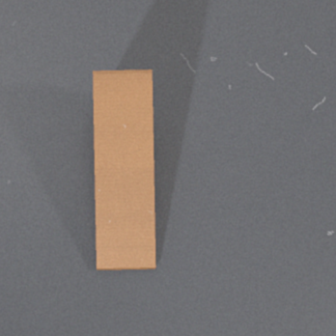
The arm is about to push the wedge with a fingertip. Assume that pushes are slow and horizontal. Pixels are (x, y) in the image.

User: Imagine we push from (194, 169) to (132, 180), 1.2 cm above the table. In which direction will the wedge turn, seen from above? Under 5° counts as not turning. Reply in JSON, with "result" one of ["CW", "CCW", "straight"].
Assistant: {"result": "CW"}
